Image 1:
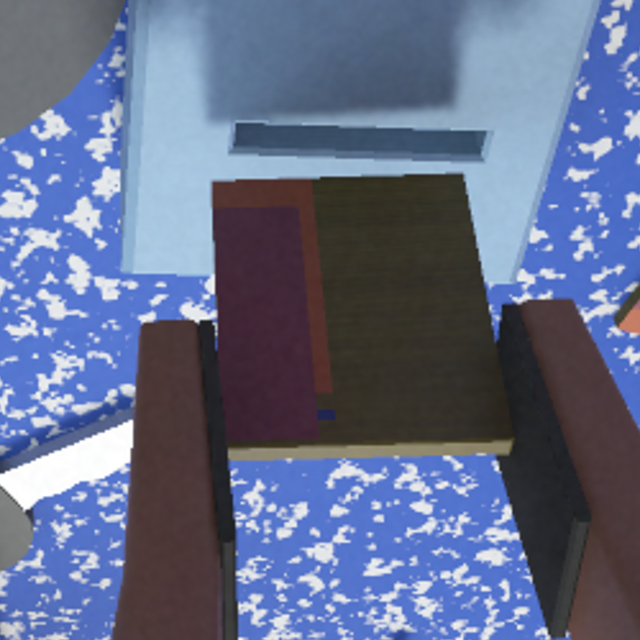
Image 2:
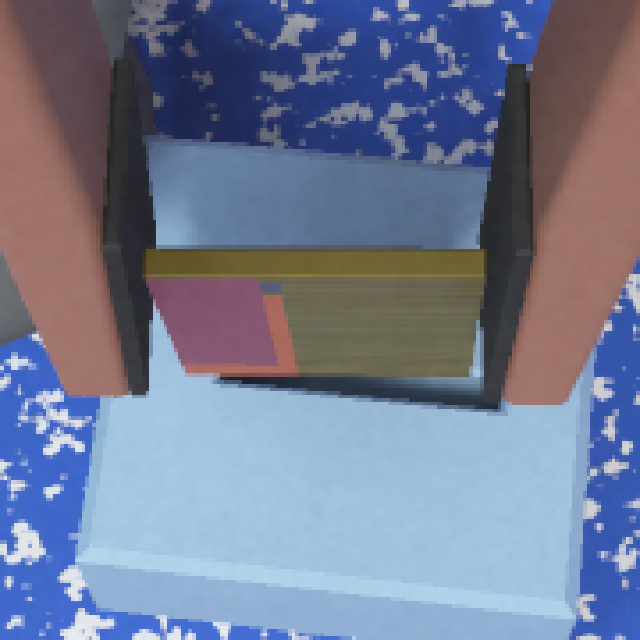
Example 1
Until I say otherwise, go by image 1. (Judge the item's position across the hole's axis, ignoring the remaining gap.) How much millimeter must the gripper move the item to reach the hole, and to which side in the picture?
3.0 mm to the right
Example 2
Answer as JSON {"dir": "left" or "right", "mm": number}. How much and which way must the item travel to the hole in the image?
{"dir": "right", "mm": 3.0}
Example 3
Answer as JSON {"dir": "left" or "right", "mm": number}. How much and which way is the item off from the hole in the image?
{"dir": "left", "mm": 3.0}
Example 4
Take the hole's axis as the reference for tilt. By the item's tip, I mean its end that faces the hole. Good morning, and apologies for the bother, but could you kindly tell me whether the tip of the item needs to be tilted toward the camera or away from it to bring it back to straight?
Away
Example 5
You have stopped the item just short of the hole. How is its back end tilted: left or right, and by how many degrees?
Left, 3°
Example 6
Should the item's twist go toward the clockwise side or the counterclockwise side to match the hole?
clockwise
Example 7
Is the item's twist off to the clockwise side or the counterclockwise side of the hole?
counterclockwise
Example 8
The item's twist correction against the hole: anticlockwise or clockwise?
The twist correction is clockwise.
